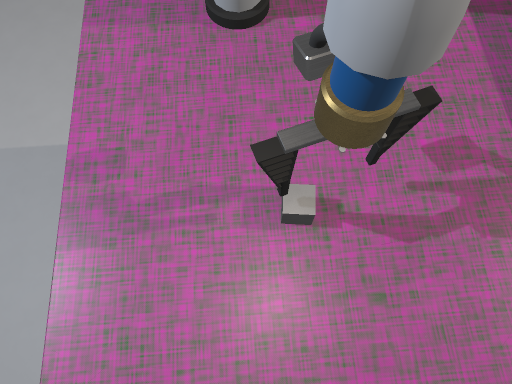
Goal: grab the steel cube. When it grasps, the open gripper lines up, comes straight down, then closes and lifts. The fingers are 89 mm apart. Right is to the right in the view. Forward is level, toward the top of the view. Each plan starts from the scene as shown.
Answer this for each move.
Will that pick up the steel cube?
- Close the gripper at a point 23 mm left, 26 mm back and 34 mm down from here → Yes.
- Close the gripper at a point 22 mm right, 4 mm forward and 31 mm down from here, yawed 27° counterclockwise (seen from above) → No.
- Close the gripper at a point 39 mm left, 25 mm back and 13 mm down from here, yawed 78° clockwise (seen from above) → No.
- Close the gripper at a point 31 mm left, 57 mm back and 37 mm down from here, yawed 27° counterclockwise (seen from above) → No.
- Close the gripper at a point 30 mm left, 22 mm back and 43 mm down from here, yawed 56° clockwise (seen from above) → Yes.
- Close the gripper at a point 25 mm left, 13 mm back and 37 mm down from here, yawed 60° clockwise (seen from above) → Yes.
